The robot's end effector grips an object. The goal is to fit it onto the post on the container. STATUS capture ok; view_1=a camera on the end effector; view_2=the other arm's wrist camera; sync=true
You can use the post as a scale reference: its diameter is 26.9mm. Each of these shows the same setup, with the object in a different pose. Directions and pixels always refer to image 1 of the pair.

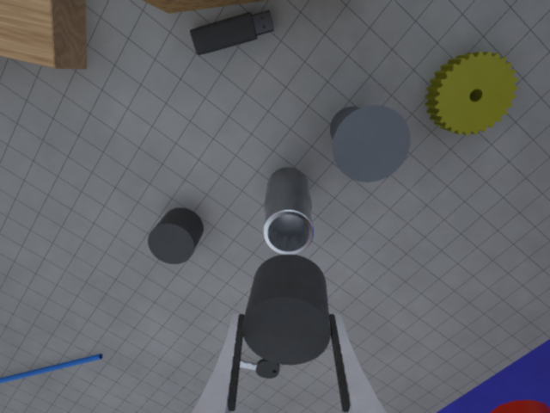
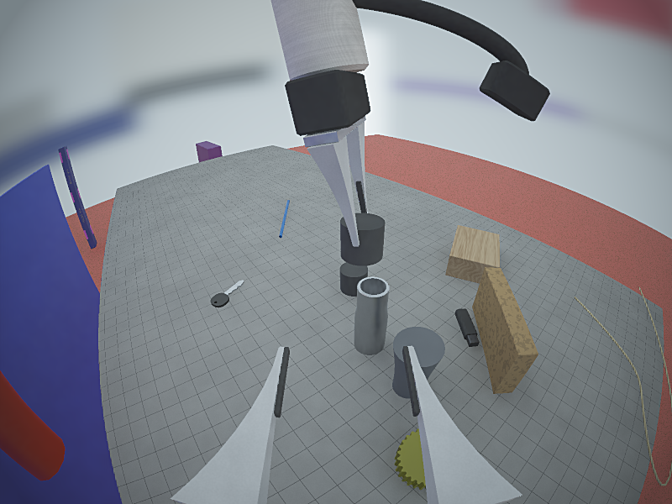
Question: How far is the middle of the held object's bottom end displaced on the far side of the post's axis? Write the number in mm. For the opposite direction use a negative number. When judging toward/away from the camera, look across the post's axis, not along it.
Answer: 10.5

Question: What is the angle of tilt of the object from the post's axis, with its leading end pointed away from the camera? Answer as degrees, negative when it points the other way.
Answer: 0

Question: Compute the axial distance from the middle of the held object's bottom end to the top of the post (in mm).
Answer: 29.5 mm

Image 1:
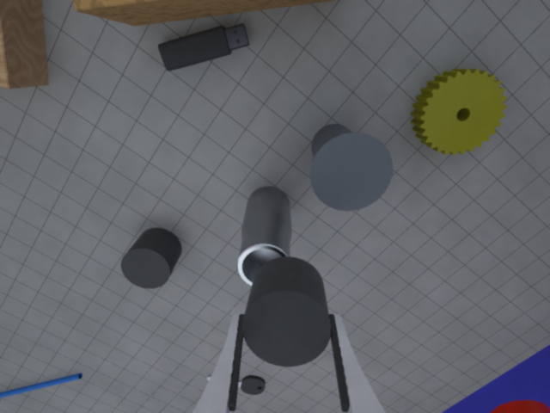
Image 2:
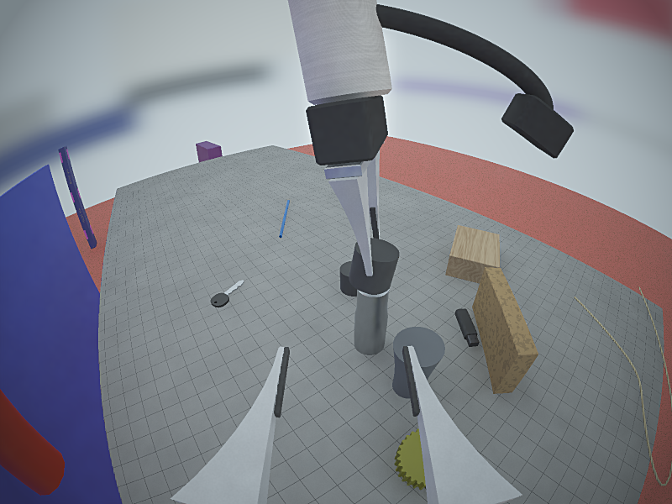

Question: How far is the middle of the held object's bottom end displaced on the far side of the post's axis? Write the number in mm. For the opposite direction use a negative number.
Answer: 1.5

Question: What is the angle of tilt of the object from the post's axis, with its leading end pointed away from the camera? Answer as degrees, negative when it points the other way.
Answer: 9

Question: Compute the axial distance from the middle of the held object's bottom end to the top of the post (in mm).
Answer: 14.1 mm

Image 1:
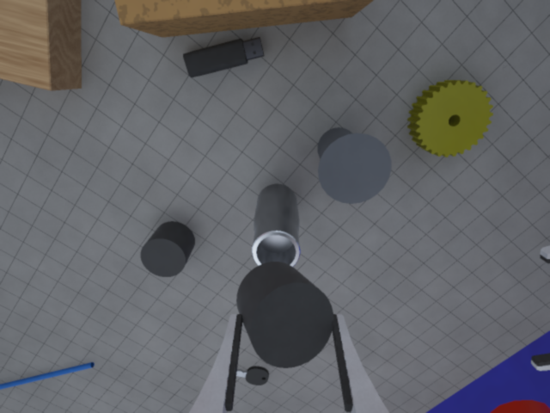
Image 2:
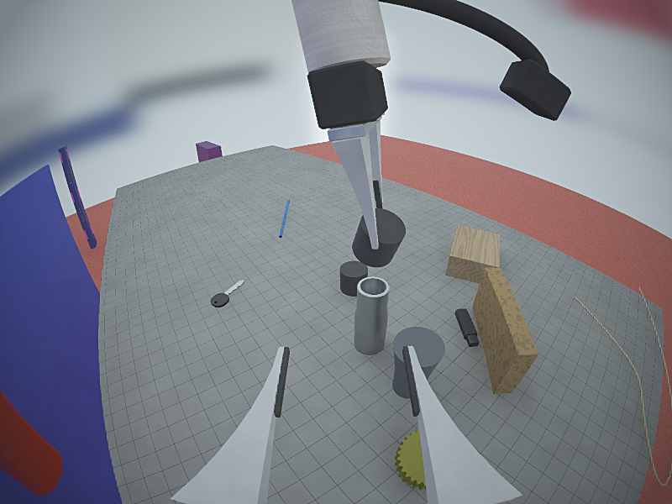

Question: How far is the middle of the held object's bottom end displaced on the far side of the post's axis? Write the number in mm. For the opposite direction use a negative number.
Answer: 2.2

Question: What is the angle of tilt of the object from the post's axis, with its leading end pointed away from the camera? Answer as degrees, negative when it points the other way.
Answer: 17

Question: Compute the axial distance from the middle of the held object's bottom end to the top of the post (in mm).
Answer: 34.3 mm
